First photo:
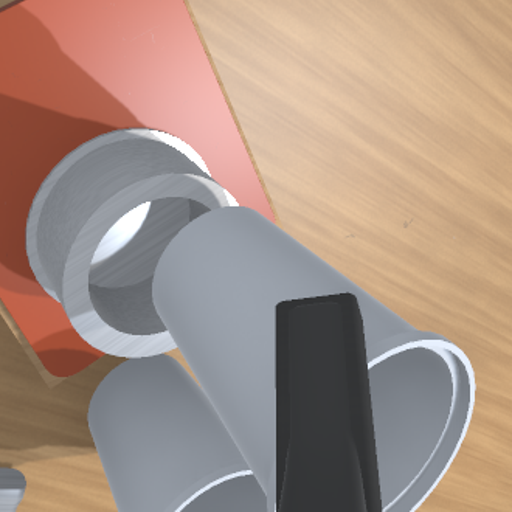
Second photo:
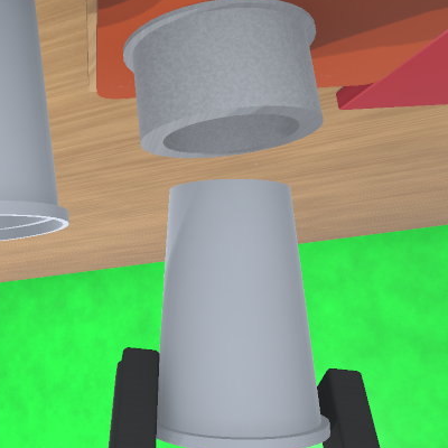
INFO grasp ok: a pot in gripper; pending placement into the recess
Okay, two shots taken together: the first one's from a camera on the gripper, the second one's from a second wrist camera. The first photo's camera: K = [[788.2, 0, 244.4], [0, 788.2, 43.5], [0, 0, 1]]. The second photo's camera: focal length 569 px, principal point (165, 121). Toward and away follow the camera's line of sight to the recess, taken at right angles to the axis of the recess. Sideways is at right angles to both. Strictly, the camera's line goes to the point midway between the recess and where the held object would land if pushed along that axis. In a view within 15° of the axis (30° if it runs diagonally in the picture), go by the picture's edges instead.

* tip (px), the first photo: (216, 269)
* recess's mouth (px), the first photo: (160, 267)
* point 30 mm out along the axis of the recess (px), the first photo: (230, 354)
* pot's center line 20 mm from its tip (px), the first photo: (274, 333)
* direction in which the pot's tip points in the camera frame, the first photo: [-0.51, -0.30, 0.80]
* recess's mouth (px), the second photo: (230, 135)
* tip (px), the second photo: (229, 189)
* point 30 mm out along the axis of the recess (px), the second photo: (251, 280)
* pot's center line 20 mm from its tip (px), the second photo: (232, 284)
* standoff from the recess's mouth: 10.3 mm
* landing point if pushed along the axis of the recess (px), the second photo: (223, 145)
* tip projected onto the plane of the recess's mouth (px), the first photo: (193, 245)
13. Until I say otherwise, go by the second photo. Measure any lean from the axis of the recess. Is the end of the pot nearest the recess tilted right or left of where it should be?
right
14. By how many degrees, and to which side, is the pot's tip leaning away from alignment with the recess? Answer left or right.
6 degrees, right
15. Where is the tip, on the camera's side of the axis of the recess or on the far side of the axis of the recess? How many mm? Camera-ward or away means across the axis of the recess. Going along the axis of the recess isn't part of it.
7.4 mm to the far side
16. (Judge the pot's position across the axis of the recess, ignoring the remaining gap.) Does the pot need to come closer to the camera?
Yes.
